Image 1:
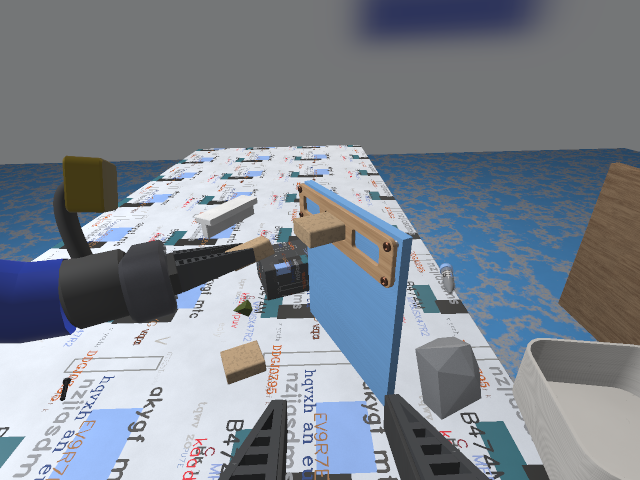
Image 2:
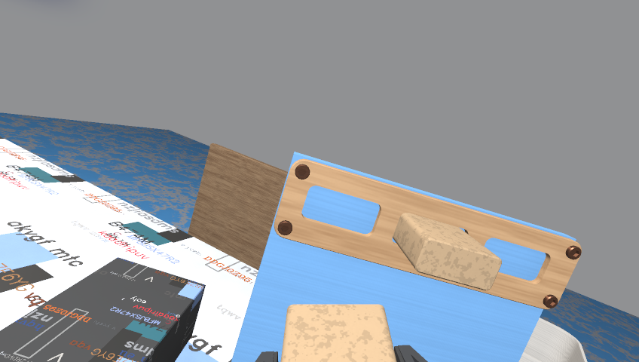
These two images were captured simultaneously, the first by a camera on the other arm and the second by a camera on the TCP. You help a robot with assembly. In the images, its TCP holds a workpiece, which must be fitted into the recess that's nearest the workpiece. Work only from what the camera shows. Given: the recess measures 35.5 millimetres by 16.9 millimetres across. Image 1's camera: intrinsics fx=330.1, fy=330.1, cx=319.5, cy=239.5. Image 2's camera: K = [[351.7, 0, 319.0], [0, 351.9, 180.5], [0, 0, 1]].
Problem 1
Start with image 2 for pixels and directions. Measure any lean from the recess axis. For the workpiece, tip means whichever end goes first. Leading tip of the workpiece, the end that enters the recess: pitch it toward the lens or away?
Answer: Away
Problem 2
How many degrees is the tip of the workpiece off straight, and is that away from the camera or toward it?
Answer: 10°, toward the camera
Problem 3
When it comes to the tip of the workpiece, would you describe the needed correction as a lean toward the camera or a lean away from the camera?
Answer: Away
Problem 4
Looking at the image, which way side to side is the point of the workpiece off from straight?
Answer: Right
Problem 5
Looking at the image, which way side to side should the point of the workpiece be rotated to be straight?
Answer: Left
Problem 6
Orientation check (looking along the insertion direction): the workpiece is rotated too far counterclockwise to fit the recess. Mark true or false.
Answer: True
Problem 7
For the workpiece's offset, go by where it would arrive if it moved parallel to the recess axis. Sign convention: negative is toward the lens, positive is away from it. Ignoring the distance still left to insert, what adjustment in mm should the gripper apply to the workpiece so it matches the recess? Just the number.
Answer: -22.6
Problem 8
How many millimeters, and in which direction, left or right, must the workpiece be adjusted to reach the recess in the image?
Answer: 13.5 mm, right
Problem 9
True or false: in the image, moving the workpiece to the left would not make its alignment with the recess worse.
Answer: False
